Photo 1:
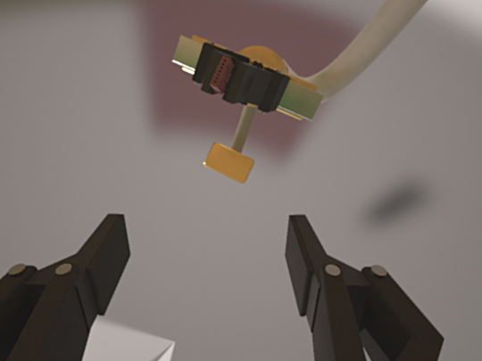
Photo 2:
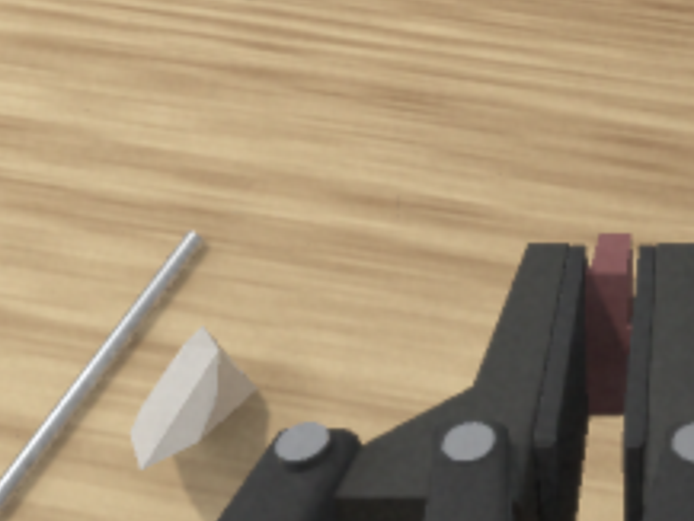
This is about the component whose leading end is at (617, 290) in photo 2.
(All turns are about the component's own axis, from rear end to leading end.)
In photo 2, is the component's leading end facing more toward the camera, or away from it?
away
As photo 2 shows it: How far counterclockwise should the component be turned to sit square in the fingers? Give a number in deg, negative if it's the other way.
-0.9
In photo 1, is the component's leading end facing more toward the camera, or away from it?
toward
